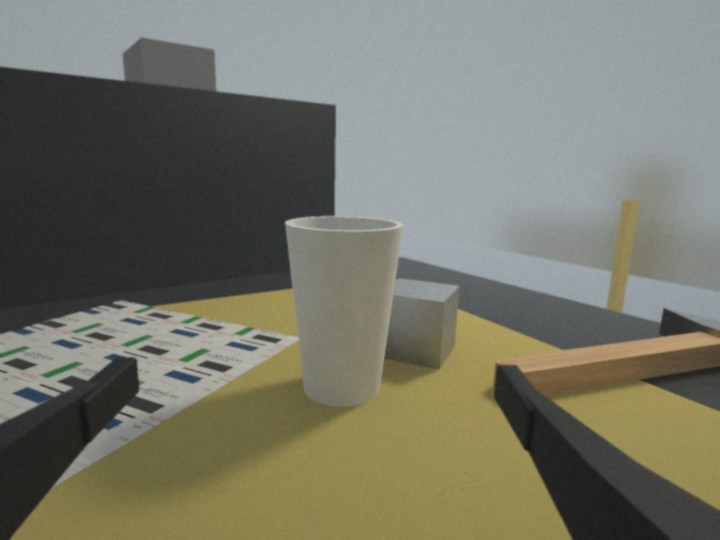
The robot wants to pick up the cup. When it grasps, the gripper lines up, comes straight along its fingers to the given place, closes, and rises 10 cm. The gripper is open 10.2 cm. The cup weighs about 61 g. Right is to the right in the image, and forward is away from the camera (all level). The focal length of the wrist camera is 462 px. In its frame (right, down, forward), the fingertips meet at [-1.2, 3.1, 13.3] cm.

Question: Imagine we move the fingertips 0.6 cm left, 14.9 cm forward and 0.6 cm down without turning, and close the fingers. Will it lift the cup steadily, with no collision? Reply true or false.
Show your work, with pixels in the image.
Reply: Open fingertips: [244, 274] and [413, 278]
Their height above the table: 7.0 cm
Way in: clear.
The fingers overlap it by 3.6 cm from their tips.
Width at the pads: 6.0 cm
Once gripped, the pads press on it about 5° from head-on.
Weight: about 61 g
Center of mass: [343, 310]
The pads can hold that.
Answer: true

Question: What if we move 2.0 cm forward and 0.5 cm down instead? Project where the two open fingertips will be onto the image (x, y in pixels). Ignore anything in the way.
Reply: [167, 360] and [475, 366]

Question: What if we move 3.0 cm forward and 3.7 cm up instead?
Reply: [171, 230] and [479, 237]

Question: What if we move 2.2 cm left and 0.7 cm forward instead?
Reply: [77, 361] and [415, 368]

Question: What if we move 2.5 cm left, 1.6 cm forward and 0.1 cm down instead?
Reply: [84, 351] and [402, 358]
